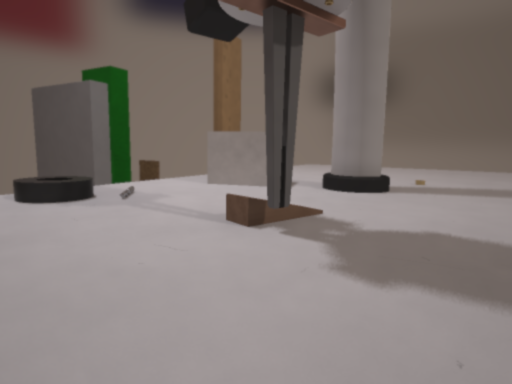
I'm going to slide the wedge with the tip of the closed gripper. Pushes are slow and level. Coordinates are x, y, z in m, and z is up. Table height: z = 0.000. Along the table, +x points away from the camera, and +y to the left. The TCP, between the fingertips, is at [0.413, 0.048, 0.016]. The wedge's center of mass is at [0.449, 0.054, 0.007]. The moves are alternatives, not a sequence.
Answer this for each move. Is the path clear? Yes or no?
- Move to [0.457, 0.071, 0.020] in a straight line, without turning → No
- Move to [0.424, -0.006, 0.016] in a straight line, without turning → Yes
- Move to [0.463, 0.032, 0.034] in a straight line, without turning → Yes
